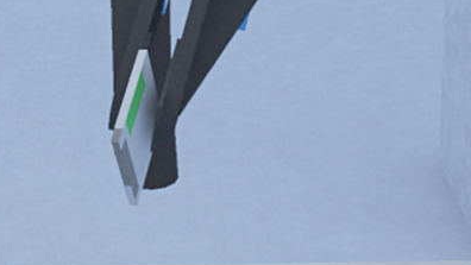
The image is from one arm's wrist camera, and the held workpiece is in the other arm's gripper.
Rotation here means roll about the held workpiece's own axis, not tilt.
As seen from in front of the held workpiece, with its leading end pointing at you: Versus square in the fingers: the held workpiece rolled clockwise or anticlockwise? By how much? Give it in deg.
Anticlockwise, 17°
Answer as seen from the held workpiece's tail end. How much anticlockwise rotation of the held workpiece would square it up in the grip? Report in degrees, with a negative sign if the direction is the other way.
+17
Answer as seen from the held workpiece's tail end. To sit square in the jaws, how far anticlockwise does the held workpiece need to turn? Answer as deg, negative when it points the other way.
+17
